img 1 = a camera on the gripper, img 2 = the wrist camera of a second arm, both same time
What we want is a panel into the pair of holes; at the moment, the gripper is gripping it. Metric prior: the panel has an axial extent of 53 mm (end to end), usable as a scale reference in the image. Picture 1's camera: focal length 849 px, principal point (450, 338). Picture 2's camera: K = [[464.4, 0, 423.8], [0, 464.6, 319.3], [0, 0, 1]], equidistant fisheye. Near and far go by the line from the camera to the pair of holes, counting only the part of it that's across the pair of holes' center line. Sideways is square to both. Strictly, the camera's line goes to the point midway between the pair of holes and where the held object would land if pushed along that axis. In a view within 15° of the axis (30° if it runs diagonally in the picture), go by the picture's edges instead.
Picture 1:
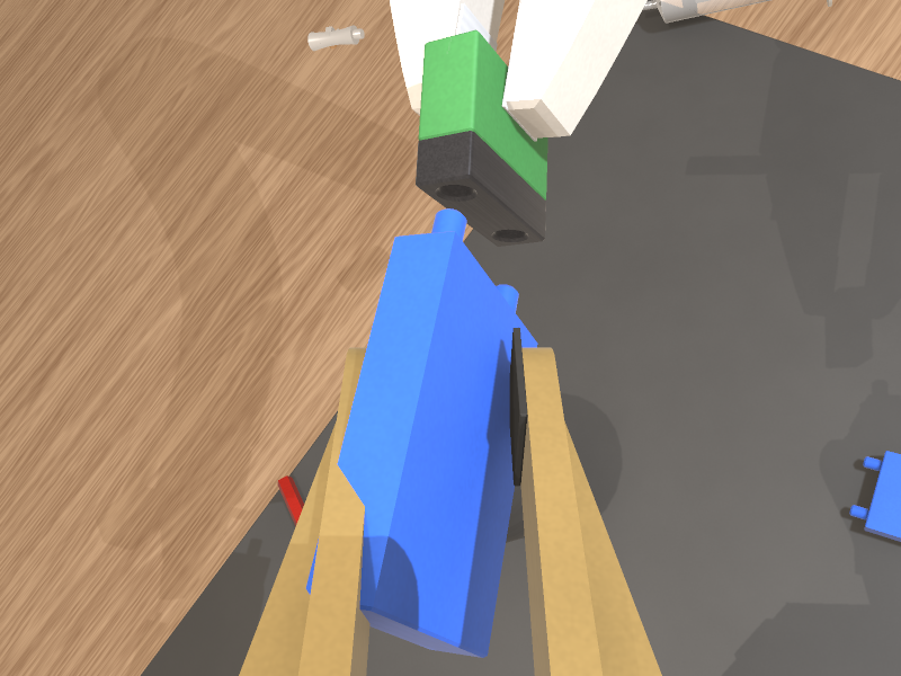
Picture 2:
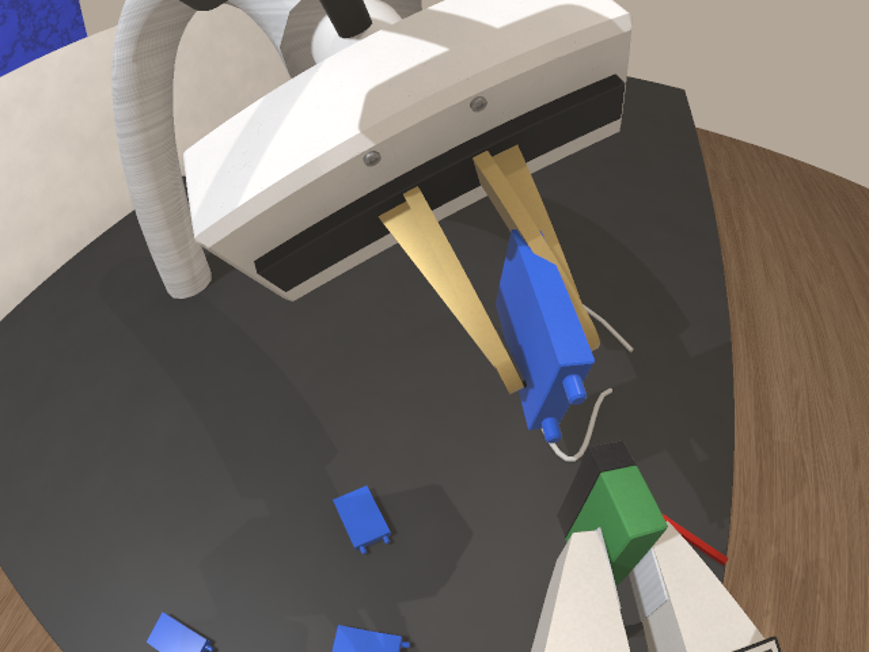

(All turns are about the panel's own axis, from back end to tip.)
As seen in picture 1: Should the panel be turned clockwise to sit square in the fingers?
yes

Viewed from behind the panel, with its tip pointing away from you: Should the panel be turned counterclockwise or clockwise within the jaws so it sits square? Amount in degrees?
25° clockwise

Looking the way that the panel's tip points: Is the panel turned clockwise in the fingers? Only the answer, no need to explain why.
no
